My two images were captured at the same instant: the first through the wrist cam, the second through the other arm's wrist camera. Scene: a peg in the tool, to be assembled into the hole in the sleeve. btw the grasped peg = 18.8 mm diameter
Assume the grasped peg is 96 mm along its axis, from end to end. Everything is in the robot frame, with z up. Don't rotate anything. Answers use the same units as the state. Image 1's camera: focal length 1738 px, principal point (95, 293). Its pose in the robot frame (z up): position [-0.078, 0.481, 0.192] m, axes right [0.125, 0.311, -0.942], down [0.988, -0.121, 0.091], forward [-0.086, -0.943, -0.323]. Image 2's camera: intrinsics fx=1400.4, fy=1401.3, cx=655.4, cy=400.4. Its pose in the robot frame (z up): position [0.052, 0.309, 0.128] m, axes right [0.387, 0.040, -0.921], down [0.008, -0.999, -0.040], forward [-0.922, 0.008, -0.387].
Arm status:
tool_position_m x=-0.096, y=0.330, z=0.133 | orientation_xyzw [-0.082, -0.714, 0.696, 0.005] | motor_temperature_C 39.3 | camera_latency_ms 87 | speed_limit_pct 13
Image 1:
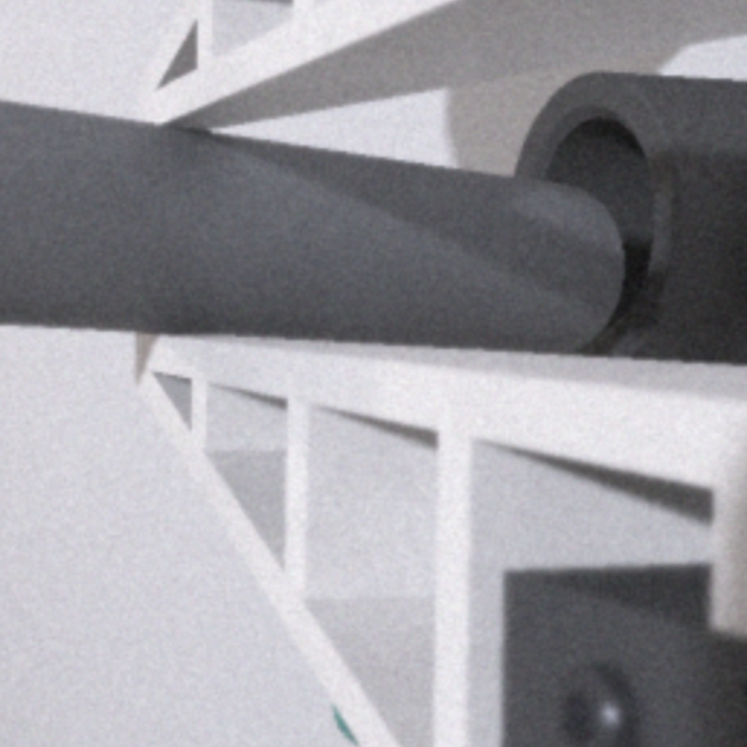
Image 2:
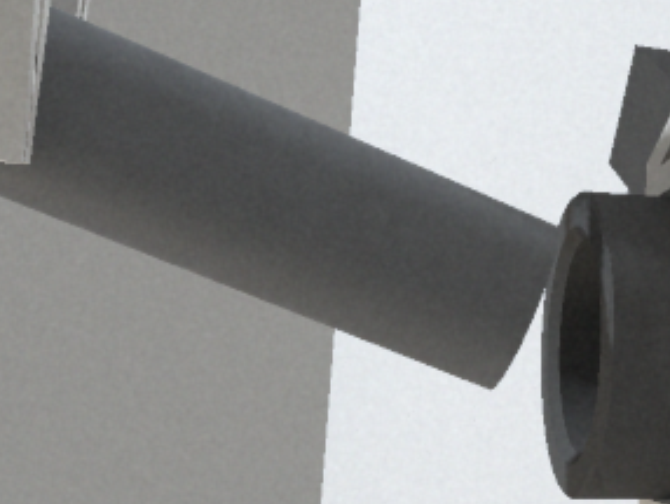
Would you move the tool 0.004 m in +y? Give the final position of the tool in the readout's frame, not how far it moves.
x=-0.096, y=0.334, z=0.133
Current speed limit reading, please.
13%
